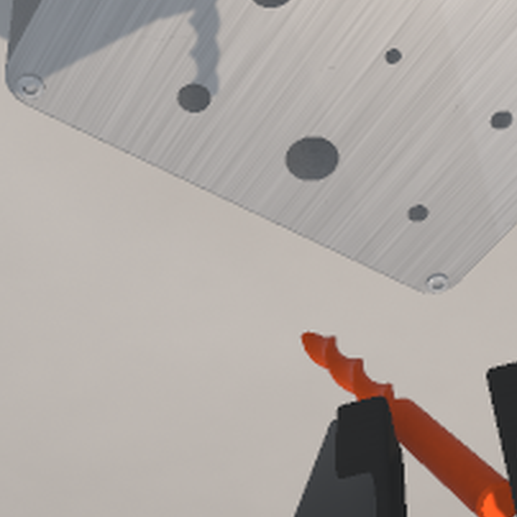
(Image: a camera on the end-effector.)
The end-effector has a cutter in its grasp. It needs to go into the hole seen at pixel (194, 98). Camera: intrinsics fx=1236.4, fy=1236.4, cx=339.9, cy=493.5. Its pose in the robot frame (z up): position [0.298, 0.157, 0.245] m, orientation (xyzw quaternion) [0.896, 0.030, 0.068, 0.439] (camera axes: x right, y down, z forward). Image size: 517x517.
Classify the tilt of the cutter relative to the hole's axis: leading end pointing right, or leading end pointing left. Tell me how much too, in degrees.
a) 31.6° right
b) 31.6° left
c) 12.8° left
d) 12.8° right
c
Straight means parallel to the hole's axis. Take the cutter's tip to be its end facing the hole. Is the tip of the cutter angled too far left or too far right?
Too far left
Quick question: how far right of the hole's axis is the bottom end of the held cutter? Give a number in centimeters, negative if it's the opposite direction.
1.86
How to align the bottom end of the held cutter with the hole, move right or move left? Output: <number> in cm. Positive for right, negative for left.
-1.86
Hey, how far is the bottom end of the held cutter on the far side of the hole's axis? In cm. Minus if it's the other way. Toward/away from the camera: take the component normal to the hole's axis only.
-0.41
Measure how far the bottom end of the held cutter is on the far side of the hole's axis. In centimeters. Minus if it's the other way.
-0.41
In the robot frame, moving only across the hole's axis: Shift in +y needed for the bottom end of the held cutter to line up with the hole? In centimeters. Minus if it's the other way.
-0.63
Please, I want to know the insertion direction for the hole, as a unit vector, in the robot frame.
[0.00, 0.00, -1.00]
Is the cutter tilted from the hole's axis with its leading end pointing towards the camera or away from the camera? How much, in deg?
Away, 29.5°
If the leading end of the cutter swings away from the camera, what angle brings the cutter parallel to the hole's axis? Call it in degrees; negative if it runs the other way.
-29.5
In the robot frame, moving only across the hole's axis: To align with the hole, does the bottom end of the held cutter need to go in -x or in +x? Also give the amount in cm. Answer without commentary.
-x, 1.80 cm
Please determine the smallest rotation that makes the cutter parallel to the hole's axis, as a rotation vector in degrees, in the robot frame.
[30, -10, 0]
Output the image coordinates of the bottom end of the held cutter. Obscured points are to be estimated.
(315,340)
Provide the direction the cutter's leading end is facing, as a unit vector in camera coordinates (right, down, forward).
[-0.30, -0.36, 0.88]
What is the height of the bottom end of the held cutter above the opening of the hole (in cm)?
7.49 cm
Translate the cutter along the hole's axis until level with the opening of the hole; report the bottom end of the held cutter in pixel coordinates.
(284,75)
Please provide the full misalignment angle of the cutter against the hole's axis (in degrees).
31.9°
